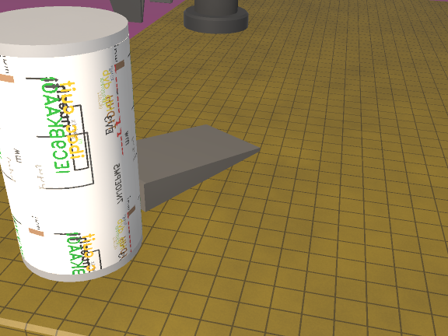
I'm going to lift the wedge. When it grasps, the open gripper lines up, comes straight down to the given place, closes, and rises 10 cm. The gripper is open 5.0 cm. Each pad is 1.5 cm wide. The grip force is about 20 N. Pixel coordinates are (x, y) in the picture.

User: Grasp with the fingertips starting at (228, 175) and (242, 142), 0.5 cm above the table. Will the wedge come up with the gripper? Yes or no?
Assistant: No
